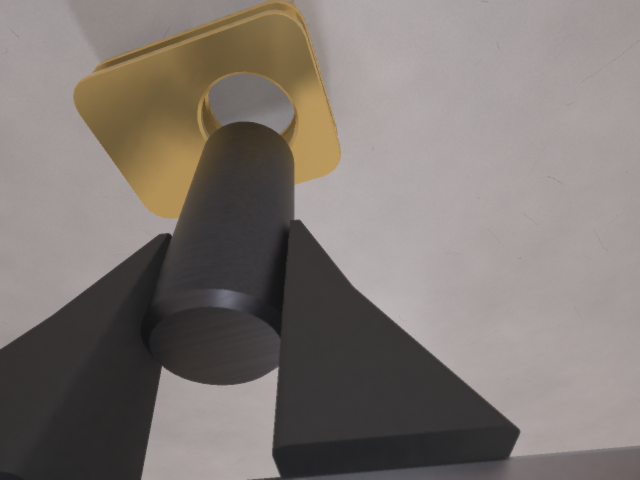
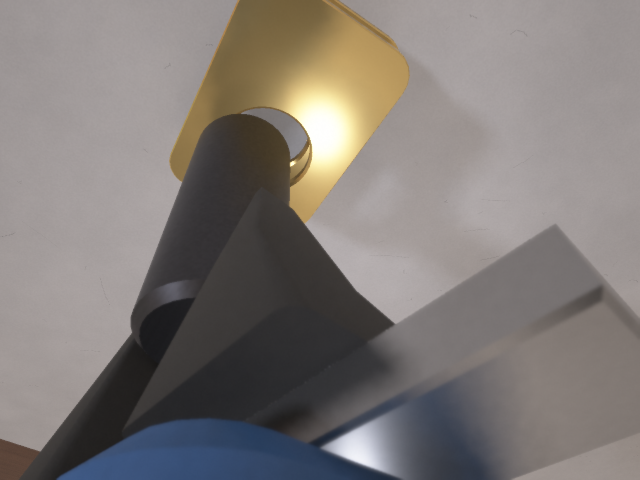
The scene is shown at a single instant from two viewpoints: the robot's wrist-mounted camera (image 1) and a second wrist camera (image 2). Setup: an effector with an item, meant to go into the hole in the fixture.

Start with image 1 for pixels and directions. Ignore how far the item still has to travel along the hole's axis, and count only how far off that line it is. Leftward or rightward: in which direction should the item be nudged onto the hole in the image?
Leftward
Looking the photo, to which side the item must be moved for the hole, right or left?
Left
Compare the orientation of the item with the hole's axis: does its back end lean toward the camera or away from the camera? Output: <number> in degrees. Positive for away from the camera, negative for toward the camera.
0
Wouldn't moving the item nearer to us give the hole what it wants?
Yes
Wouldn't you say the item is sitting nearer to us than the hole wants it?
No
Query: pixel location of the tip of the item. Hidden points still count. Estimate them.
(249, 161)
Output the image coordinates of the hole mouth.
(248, 122)
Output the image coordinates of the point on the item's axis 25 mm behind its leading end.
(241, 210)
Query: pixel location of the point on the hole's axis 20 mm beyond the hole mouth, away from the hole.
(242, 154)
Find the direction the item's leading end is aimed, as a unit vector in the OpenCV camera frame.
[-0.05, -0.64, 0.77]
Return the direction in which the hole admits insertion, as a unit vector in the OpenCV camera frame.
[-0.05, -0.64, 0.77]
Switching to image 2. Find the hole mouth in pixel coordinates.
(265, 152)
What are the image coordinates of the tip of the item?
(244, 154)
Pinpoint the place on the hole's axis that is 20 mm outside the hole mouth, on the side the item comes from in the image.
(261, 185)
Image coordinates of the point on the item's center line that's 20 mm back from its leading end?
(237, 191)
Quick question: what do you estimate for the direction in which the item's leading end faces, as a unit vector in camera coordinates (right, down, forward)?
[-0.05, -0.64, 0.77]
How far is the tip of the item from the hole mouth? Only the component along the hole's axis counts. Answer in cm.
1.10 cm
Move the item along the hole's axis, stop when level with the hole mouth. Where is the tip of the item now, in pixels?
(247, 137)
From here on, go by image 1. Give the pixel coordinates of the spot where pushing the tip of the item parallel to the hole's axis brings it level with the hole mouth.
(252, 144)
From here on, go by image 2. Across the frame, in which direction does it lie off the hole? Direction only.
left
